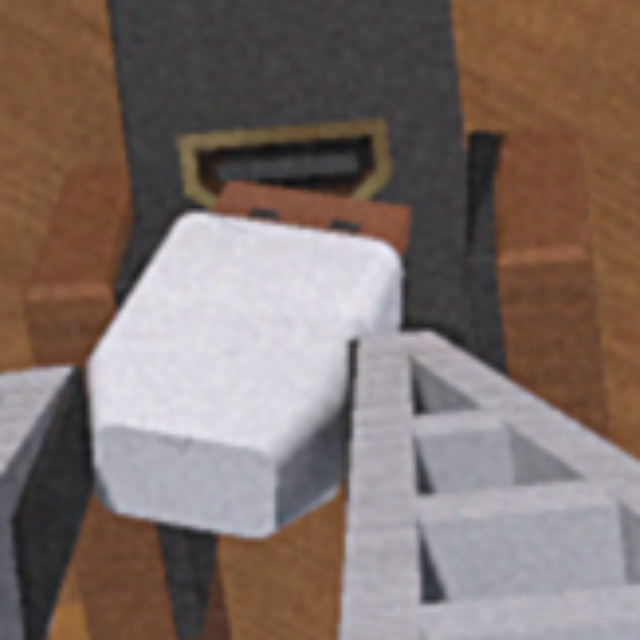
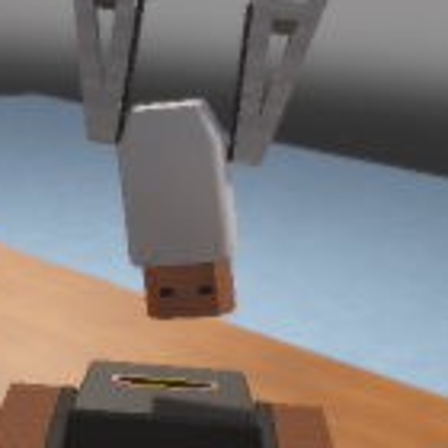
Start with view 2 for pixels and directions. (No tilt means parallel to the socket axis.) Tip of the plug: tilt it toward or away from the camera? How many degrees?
Toward, 9°
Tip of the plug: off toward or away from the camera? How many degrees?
Away, 9°
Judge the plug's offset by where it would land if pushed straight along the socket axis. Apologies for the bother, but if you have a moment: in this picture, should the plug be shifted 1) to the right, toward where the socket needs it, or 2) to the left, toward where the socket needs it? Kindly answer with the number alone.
2
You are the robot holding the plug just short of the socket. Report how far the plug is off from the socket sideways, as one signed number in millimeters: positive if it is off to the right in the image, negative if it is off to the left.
+3.6 mm
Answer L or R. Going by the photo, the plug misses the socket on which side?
R
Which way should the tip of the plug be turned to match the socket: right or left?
Left
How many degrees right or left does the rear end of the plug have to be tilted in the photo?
10° right.
